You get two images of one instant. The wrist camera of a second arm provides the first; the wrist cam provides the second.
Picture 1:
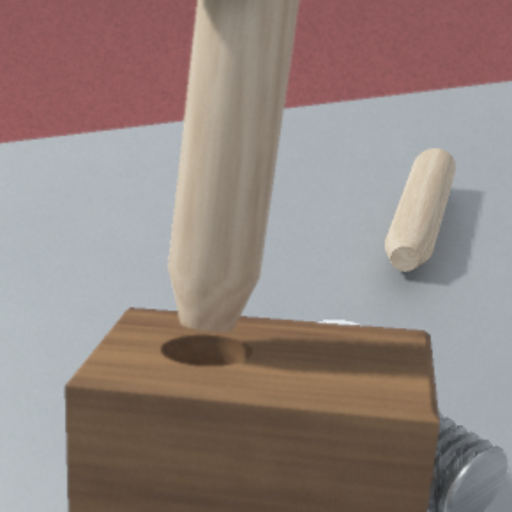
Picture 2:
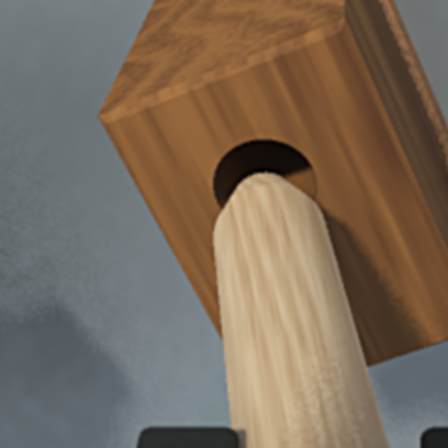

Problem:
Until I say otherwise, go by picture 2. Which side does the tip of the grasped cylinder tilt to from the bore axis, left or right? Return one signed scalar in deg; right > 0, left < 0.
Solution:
-9

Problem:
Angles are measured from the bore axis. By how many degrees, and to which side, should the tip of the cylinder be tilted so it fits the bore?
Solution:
9° to the right
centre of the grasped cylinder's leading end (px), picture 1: (207, 325)
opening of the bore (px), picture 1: (206, 350)
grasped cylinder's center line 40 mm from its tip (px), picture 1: (244, 30)
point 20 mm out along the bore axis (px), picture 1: (211, 213)
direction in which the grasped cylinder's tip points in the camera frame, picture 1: [-0.10, 0.95, 0.28]
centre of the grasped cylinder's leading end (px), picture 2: (263, 200)
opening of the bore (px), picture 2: (265, 185)
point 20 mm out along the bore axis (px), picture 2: (253, 277)
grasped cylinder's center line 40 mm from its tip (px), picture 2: (307, 431)
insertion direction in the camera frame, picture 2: [0.01, -0.35, 0.94]
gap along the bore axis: 3.7 mm
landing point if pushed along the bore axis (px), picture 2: (265, 185)
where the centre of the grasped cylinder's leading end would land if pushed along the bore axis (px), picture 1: (206, 349)
